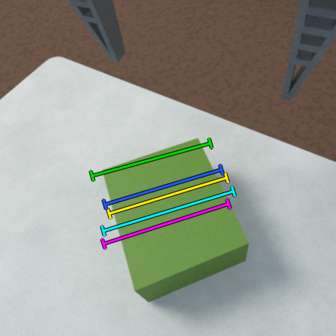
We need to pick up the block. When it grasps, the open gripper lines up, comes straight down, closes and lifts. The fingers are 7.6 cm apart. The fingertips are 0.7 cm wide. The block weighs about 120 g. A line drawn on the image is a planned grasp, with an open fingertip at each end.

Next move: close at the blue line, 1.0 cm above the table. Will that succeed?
Yes.
